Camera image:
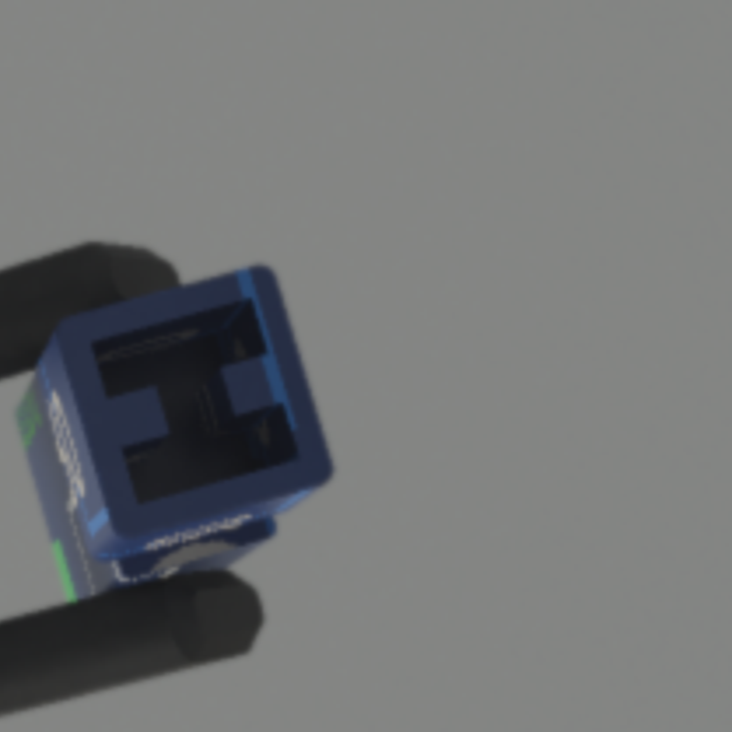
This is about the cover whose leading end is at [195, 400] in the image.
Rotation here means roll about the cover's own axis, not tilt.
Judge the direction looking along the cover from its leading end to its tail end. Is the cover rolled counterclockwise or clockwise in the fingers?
Counterclockwise
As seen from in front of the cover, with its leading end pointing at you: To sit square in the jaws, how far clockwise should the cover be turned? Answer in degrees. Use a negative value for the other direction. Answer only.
2
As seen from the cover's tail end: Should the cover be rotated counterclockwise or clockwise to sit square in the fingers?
Counterclockwise
